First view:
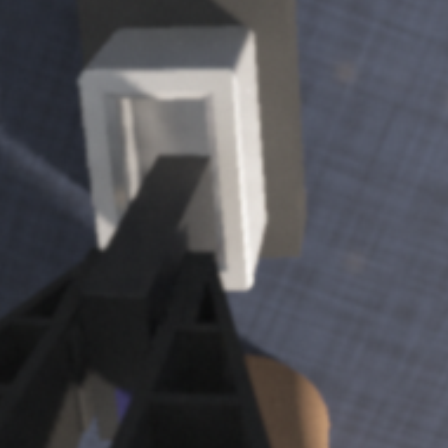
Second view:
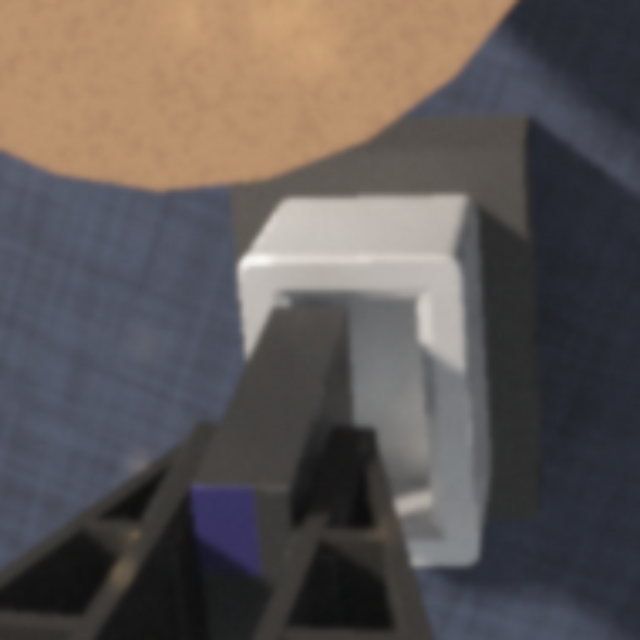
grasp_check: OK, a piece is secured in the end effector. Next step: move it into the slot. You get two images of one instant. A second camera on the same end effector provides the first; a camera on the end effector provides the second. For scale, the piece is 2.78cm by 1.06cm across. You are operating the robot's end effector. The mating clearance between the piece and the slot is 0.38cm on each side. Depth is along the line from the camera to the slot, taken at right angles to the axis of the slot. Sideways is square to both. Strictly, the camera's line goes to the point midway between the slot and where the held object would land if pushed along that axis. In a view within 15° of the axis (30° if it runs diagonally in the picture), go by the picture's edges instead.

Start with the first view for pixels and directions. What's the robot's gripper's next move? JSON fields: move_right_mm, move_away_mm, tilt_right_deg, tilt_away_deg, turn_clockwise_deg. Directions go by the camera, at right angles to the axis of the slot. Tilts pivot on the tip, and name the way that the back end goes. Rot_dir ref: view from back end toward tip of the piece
{"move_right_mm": -7.0, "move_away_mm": -2.5, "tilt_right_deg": 2, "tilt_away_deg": -1, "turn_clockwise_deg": -1}
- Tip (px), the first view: [189, 219]
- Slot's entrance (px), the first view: [165, 185]
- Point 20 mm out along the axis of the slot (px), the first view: [146, 228]
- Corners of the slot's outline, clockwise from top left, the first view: [113, 102], [203, 101], [217, 263], [131, 262]
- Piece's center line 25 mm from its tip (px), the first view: [162, 278]
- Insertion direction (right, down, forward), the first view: [0.01, -0.28, 0.96]
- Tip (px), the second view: [315, 399]
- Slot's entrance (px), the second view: [360, 419]
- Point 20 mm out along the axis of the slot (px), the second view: [340, 479]
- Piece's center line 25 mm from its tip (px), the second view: [290, 477]
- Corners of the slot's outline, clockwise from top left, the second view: [287, 303], [415, 302], [431, 528], [309, 528]
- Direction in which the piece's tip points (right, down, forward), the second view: [-0.04, -0.23, 0.97]
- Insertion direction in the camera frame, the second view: [-0.01, -0.23, 0.97]
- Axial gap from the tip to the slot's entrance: 5.0 mm
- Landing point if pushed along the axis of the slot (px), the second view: [321, 385]
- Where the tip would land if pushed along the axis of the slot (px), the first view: [193, 208]
